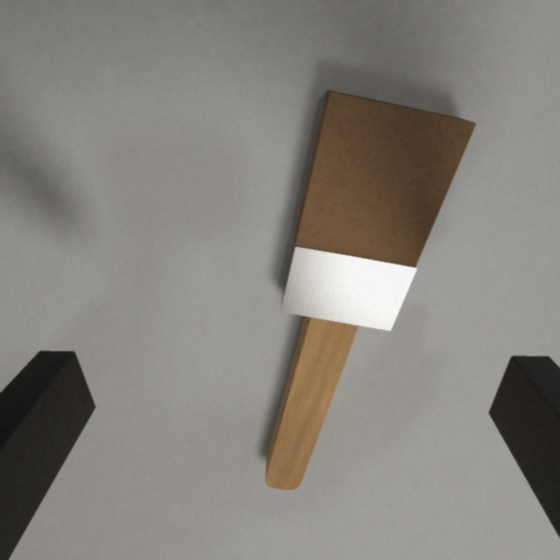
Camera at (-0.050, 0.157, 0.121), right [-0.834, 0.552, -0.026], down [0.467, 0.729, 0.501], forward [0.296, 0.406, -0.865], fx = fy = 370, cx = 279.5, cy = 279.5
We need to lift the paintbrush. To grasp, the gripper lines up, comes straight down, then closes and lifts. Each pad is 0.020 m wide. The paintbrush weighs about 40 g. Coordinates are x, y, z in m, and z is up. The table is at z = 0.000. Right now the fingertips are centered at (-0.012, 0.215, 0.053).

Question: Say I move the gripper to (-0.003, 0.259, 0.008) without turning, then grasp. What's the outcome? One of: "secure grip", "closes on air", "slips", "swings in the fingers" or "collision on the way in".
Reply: slips

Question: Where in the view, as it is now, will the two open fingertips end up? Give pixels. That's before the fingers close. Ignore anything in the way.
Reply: (203, 375) and (457, 378)

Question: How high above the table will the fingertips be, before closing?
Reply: 0.008 m

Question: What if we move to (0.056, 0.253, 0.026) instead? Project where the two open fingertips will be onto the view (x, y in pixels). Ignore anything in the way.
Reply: (75, 452) and (328, 457)

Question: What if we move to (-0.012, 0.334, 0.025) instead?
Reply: (315, 496) and (550, 501)

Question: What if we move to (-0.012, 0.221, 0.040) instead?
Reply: (120, 360) and (482, 364)

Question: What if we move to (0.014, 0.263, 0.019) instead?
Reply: (172, 415) and (430, 419)
